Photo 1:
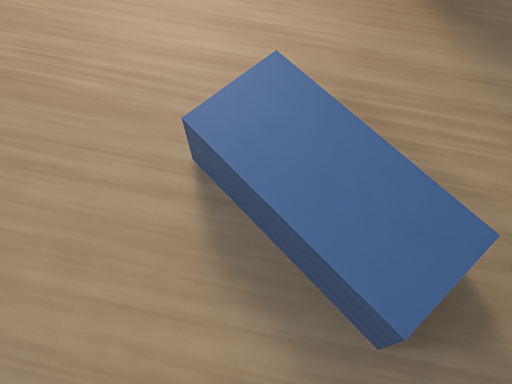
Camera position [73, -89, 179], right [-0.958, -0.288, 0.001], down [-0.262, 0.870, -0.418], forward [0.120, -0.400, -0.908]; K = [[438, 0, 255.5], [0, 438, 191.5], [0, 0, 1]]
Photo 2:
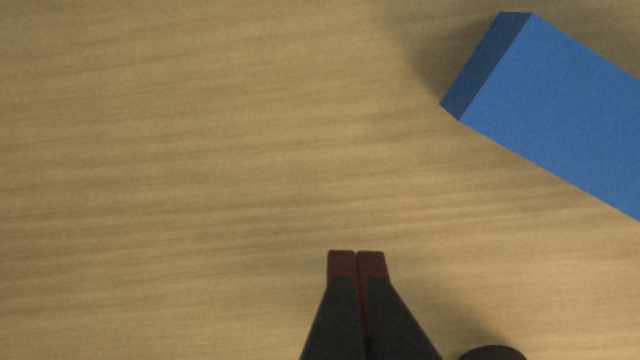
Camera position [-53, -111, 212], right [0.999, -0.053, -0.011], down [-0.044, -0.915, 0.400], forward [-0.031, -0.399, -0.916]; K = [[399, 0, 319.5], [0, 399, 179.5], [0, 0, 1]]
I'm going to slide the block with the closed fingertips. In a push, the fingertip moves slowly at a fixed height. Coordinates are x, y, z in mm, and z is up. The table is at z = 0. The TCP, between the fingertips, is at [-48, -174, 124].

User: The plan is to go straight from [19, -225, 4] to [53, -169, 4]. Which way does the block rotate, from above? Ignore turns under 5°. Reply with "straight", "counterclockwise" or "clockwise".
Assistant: clockwise
